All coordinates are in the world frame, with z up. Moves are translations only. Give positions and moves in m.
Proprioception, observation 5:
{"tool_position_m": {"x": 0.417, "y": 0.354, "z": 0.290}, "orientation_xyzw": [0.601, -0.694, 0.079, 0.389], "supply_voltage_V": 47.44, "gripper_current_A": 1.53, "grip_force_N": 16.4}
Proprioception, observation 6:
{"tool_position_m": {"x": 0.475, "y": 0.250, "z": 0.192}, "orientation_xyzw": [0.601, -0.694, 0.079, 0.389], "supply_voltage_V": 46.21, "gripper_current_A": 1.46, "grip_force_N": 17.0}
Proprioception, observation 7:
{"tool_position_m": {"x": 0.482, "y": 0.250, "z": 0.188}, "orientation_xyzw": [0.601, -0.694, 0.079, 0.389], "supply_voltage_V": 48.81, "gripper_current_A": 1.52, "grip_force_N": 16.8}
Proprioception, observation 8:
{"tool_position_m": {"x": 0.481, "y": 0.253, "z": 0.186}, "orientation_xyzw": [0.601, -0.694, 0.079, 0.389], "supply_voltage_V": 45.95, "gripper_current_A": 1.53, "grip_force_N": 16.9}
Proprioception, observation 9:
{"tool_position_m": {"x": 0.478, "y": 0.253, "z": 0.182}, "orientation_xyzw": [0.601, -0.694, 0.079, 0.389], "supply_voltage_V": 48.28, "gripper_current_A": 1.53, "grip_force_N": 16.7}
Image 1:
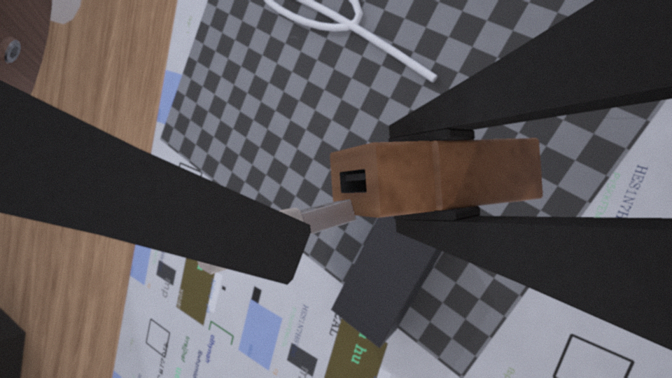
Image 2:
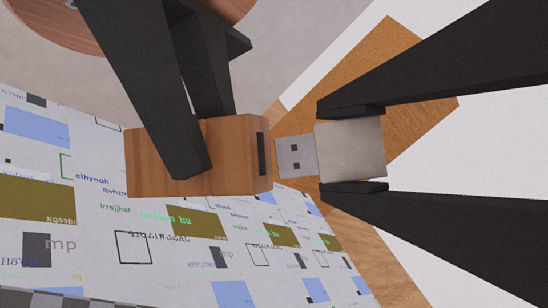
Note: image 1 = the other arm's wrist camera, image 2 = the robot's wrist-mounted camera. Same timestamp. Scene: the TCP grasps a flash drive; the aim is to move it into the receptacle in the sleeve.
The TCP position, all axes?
{"x": 0.478, "y": 0.253, "z": 0.182}
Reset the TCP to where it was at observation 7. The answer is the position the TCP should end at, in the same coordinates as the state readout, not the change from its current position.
{"x": 0.482, "y": 0.250, "z": 0.188}
